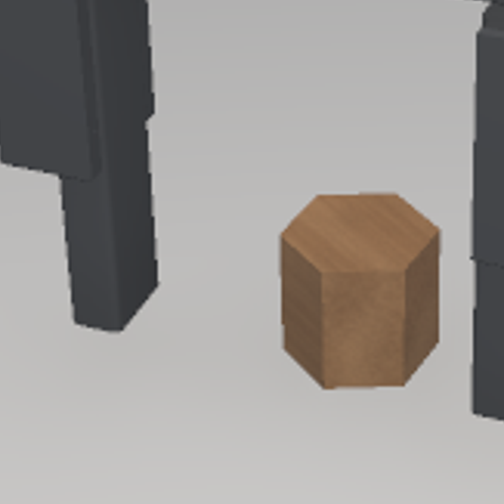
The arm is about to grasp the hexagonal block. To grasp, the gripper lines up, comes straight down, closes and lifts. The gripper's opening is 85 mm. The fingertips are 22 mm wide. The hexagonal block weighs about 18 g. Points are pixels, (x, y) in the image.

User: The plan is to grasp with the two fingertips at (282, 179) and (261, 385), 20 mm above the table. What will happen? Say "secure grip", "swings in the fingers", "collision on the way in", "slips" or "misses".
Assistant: slips
